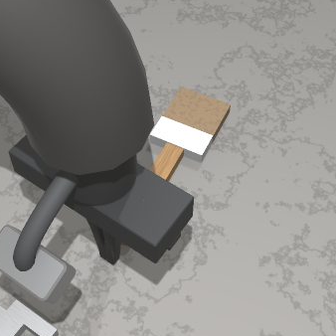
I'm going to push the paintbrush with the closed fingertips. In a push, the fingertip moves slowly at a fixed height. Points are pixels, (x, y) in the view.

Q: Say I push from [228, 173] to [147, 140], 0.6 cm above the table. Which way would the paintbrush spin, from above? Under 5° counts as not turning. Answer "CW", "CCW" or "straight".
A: CW
